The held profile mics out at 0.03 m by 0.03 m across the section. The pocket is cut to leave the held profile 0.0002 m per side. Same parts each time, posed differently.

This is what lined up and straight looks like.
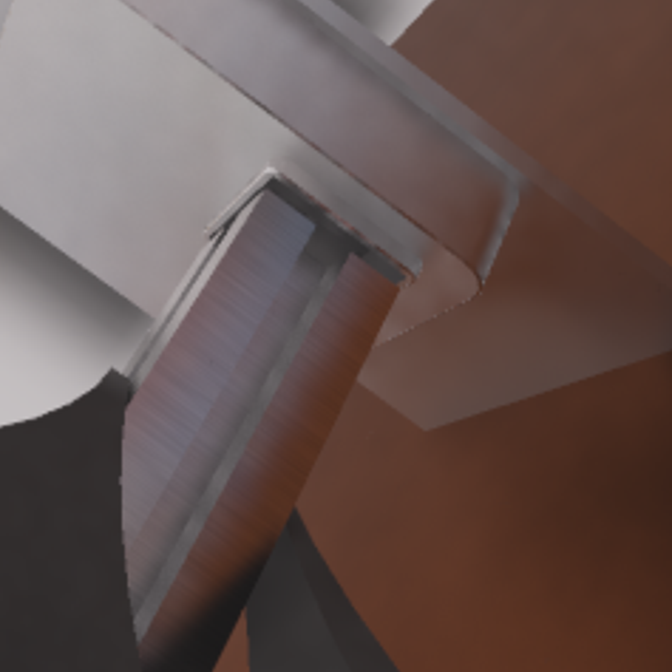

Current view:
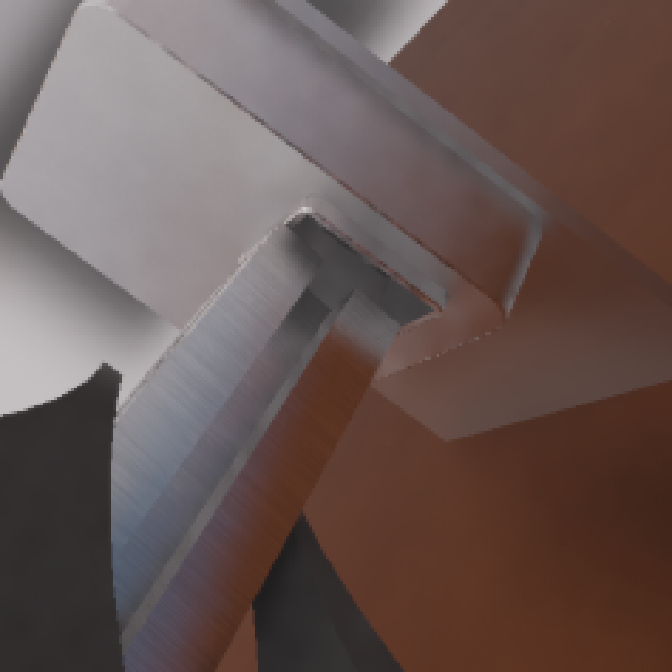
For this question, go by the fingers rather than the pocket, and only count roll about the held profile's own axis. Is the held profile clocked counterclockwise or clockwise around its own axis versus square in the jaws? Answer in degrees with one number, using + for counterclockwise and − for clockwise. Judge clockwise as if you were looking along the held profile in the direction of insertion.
+1
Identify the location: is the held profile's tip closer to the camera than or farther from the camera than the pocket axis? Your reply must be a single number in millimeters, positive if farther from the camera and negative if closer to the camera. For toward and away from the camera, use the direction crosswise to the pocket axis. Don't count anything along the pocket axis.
+3
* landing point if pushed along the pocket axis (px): (313, 284)
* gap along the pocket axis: 8 mm

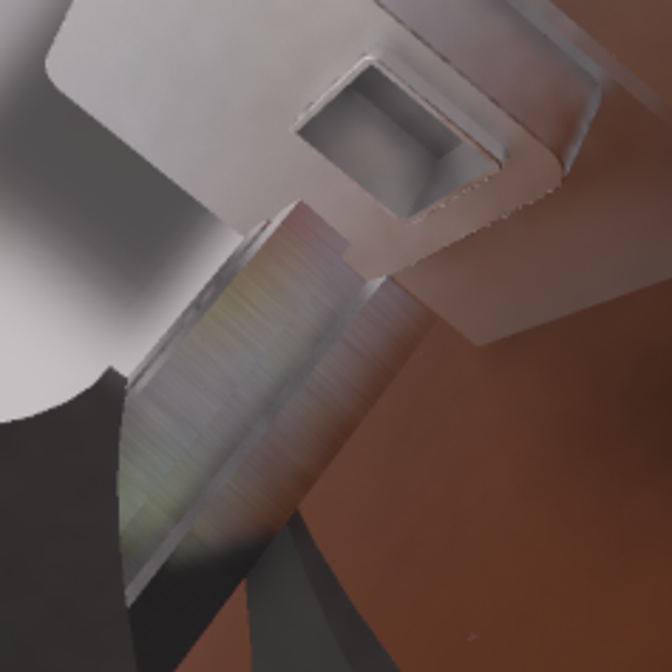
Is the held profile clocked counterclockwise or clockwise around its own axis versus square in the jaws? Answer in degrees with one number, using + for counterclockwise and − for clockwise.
+1
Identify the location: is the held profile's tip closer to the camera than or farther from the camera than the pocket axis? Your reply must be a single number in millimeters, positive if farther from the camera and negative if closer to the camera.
-5
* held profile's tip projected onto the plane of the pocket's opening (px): (413, 143)
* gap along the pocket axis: 34 mm

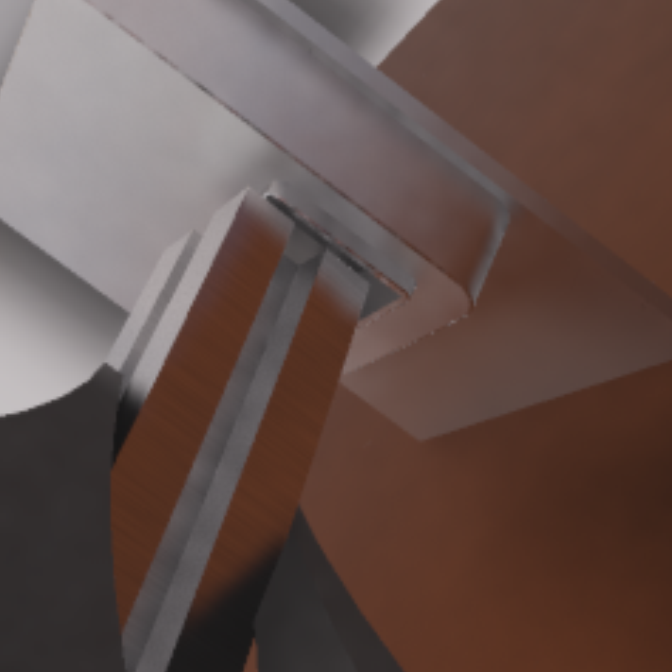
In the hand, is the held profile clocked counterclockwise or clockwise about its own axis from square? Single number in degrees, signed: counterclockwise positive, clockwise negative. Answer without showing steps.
-7
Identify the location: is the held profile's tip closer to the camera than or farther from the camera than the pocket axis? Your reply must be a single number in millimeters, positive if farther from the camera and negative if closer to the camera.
-2
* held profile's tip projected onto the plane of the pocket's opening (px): (271, 252)
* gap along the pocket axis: 4 mm

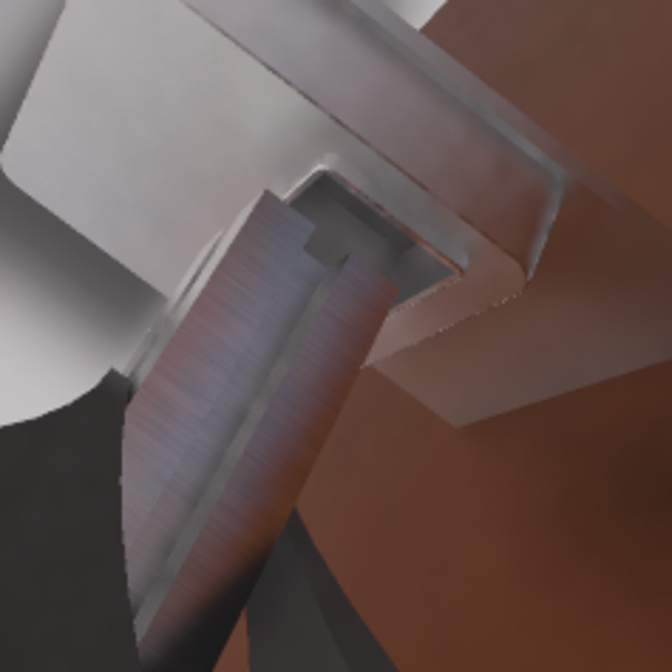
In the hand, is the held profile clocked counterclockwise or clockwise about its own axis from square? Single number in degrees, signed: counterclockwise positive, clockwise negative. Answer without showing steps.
0
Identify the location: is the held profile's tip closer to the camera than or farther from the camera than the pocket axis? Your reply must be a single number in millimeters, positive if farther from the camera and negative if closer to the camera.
-1
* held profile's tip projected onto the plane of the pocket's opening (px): (315, 232)
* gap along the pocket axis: 9 mm

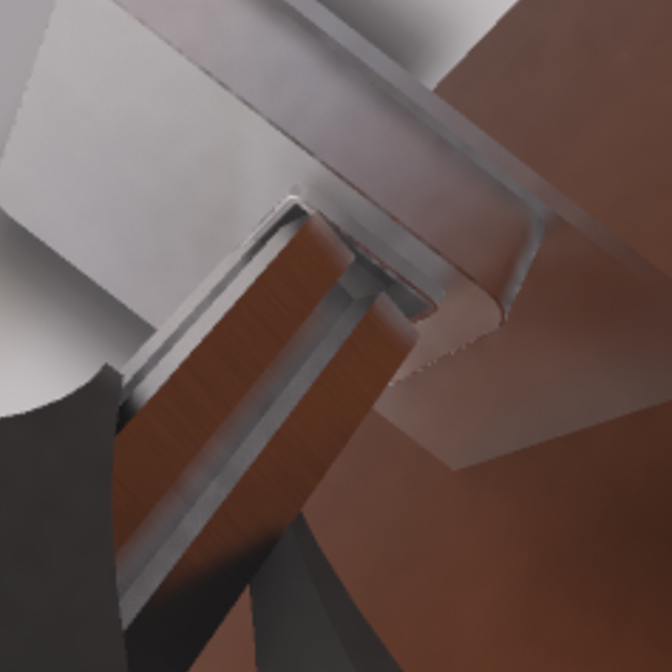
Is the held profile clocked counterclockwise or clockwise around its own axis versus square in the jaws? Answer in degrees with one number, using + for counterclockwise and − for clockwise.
-9
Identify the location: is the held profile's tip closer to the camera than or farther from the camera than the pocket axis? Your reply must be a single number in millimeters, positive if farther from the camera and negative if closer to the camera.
0
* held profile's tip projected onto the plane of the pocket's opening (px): (323, 285)
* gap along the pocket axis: 2 mm

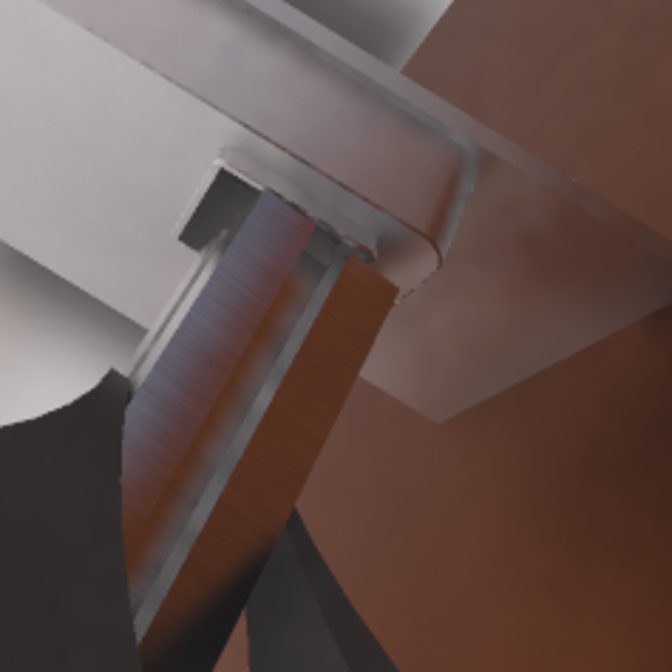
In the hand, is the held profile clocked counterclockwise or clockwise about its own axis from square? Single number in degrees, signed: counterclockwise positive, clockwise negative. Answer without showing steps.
0
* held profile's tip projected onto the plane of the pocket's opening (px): (297, 262)
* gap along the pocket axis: 1 mm

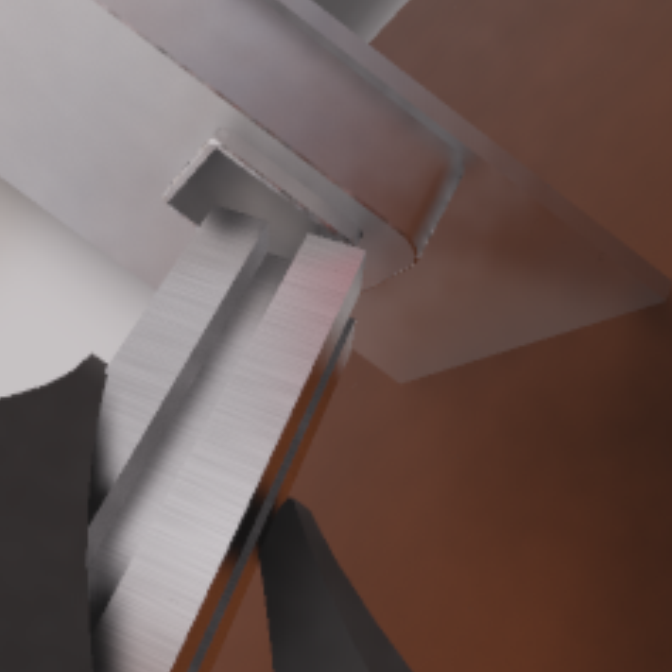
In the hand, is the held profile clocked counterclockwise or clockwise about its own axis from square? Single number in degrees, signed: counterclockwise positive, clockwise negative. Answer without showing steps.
+30
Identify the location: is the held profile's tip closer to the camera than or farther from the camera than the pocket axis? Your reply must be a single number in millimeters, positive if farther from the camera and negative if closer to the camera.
+1
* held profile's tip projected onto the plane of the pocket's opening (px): (299, 257)
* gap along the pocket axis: 6 mm
